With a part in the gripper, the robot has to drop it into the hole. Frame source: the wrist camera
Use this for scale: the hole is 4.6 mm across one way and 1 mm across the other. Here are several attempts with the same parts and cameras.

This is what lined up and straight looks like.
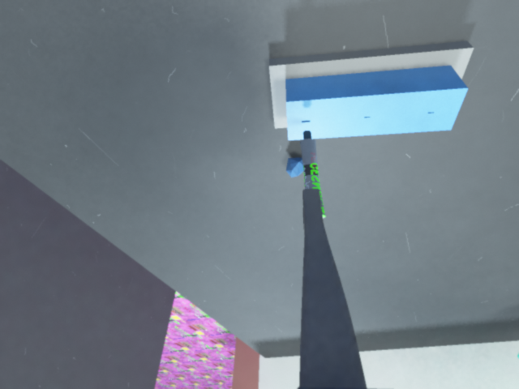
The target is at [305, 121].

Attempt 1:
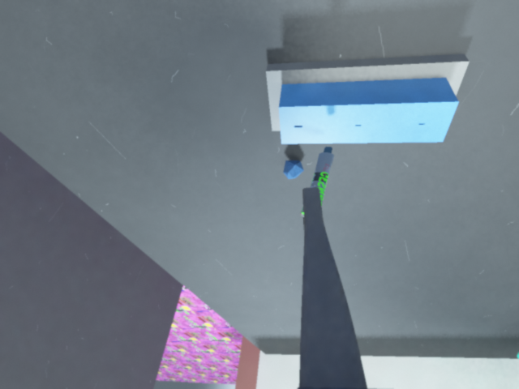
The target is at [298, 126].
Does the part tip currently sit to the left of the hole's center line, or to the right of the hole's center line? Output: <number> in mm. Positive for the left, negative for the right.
-16.9
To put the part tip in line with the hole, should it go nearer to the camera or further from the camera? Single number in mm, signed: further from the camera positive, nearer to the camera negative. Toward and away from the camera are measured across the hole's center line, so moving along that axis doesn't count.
-5.3
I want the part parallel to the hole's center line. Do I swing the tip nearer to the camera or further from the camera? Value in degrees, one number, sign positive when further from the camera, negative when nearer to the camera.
-11.0
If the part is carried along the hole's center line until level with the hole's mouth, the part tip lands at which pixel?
[328, 133]

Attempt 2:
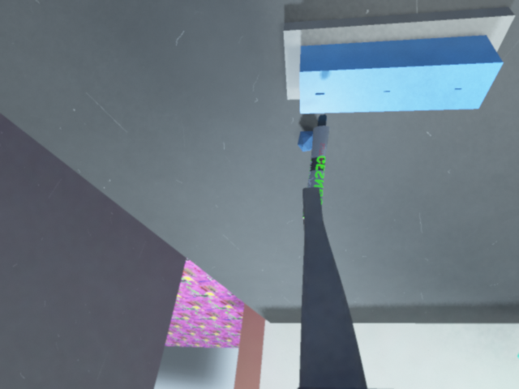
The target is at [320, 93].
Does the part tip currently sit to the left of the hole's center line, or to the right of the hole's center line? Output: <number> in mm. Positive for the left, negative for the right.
-1.2
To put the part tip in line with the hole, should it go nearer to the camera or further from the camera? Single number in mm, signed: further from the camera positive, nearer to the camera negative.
-3.9
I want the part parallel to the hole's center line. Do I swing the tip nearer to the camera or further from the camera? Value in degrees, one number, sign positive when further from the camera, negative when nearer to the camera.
6.3
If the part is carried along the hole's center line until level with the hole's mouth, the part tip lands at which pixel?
[322, 99]

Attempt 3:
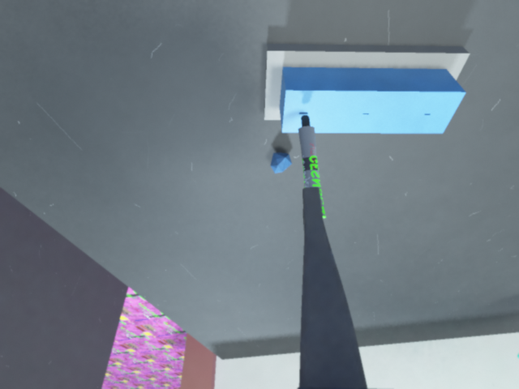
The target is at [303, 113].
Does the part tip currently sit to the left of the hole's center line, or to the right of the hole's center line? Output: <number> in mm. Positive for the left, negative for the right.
-0.5
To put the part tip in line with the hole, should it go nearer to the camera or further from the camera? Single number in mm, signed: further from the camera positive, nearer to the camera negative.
1.6
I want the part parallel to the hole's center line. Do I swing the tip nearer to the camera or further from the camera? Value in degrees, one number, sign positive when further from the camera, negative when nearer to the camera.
10.6
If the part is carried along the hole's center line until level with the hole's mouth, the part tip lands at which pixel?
[303, 110]

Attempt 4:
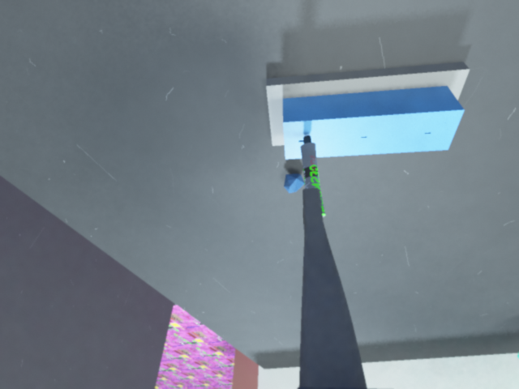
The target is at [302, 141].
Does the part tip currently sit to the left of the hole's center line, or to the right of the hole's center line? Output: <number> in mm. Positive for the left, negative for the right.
-2.4
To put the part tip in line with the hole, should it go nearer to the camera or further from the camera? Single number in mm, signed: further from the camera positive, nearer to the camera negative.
3.7
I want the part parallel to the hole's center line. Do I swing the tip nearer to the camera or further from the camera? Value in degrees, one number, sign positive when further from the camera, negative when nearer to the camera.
-2.5
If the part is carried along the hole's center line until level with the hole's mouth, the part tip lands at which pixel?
[306, 135]

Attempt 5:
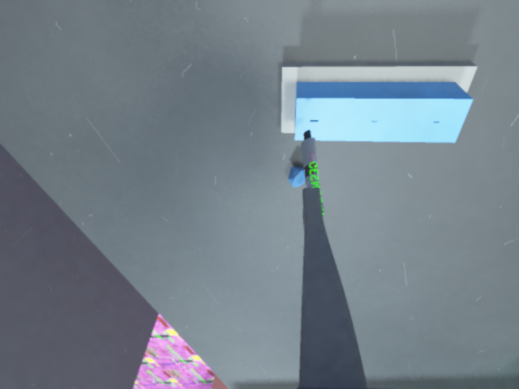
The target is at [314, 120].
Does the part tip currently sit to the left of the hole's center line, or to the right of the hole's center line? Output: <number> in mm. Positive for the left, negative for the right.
4.3
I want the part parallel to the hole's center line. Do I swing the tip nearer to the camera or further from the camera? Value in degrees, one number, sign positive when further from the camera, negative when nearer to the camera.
8.6
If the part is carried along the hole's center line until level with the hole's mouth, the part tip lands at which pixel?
[306, 120]
